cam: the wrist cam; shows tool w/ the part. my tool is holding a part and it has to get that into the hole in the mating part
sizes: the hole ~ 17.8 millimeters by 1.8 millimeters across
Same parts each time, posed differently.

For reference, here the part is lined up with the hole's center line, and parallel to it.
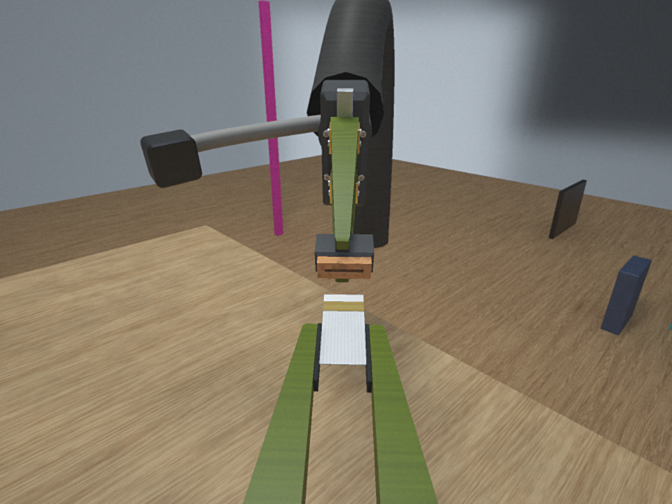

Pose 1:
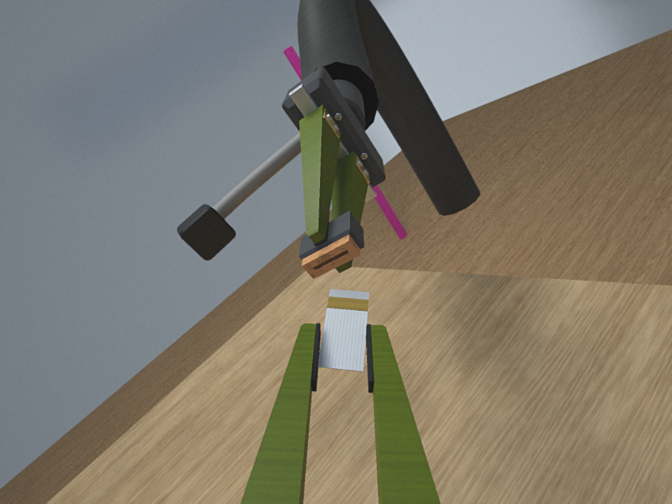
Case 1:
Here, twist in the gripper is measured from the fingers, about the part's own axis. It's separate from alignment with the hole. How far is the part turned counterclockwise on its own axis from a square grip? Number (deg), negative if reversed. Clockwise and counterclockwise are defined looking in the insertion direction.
0.4
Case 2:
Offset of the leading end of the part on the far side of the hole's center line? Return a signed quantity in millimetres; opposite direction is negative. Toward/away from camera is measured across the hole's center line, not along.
6.8
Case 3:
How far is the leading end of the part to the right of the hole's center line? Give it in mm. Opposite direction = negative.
8.6
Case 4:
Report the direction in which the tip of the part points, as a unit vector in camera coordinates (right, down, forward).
[0.12, -0.71, 0.70]

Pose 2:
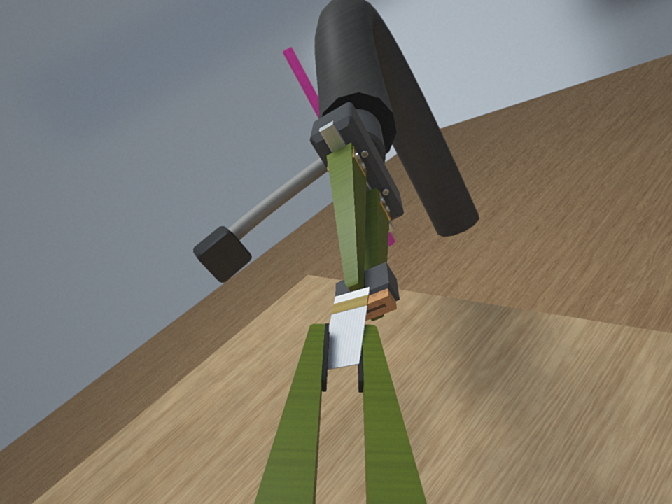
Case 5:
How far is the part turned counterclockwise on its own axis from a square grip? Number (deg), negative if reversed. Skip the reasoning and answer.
31.0
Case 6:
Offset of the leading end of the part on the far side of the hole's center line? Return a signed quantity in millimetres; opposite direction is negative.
-15.2
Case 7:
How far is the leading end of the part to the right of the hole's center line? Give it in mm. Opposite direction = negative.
-6.5
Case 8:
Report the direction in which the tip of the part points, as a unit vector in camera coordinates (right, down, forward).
[0.16, -0.67, 0.73]

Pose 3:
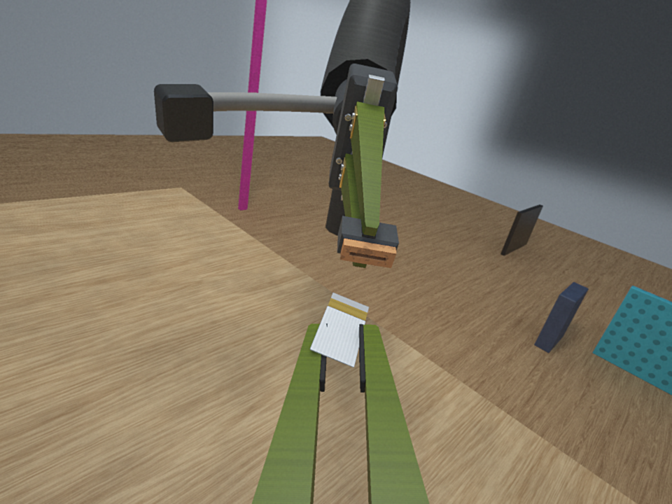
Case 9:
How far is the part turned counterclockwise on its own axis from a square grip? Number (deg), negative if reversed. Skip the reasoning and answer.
-18.2
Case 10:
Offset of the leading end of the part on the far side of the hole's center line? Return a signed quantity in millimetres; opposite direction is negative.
5.3
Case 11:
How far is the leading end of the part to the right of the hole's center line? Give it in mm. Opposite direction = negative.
-8.4
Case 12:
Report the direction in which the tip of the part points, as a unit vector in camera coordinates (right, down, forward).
[0.21, -0.46, 0.86]

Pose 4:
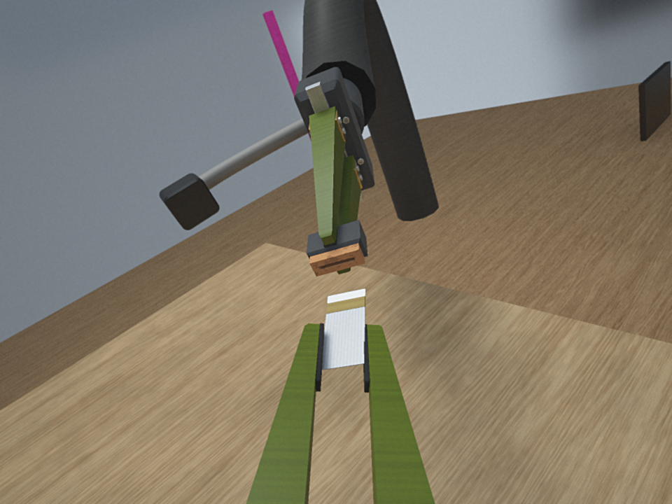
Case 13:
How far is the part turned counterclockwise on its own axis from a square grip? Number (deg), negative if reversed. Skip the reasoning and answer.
19.9
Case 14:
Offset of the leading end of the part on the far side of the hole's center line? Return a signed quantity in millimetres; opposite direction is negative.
-3.4
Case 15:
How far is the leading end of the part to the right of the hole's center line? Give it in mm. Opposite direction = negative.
4.3
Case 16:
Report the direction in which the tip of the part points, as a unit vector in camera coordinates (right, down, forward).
[0.07, -0.65, 0.76]

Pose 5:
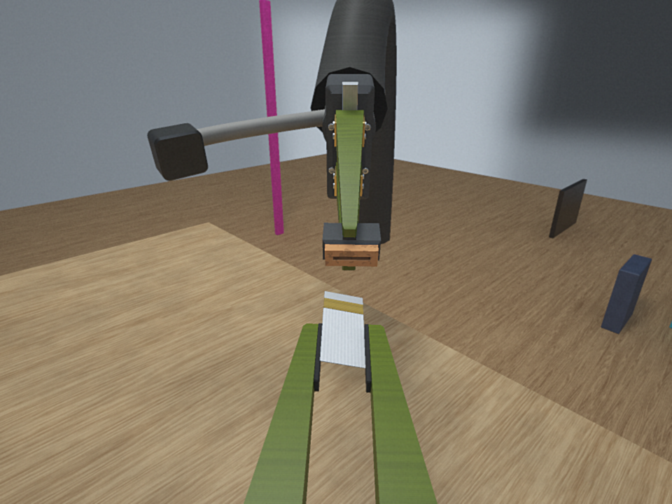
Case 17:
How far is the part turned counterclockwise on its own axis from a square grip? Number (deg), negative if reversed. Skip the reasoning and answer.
-12.9
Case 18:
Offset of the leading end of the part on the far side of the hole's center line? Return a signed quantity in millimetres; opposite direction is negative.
2.7
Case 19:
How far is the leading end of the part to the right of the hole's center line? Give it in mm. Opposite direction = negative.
-3.5
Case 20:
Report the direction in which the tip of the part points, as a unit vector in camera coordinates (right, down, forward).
[0.02, -0.59, 0.81]

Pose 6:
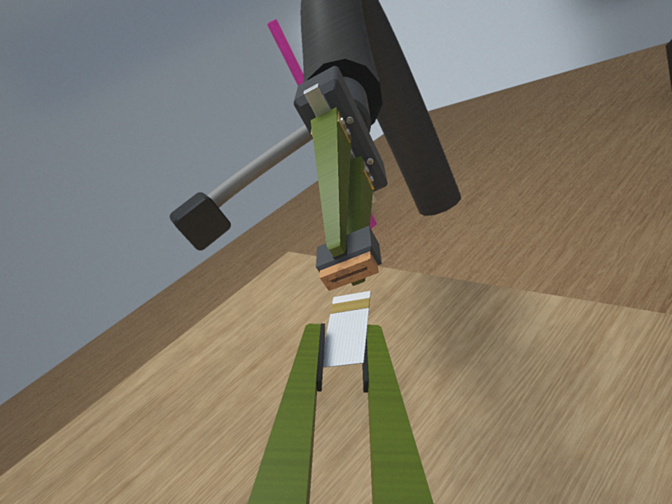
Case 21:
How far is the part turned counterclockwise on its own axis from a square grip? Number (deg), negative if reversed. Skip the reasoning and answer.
20.2
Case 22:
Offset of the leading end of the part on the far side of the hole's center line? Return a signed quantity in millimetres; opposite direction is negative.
2.1
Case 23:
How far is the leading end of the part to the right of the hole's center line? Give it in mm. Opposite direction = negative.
1.0
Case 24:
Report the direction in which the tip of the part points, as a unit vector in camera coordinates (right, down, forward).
[0.14, -0.61, 0.78]

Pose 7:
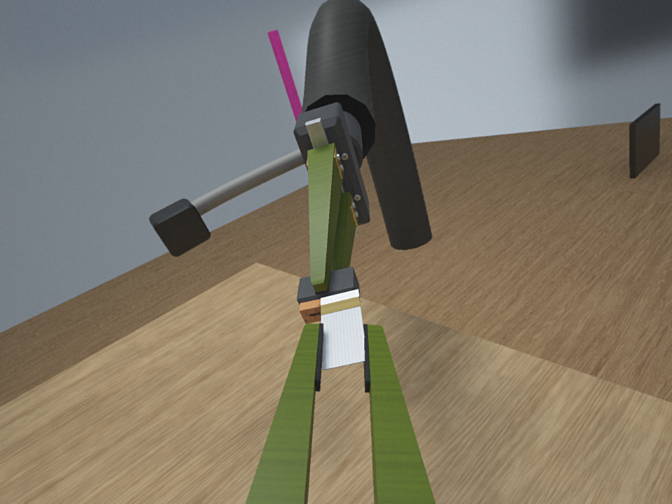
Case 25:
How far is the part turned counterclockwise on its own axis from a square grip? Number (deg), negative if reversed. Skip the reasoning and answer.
16.1
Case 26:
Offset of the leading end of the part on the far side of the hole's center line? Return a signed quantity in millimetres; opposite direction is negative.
-15.7
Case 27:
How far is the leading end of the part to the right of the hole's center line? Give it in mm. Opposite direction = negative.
4.9
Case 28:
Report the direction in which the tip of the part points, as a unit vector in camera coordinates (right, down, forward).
[-0.04, -0.61, 0.79]
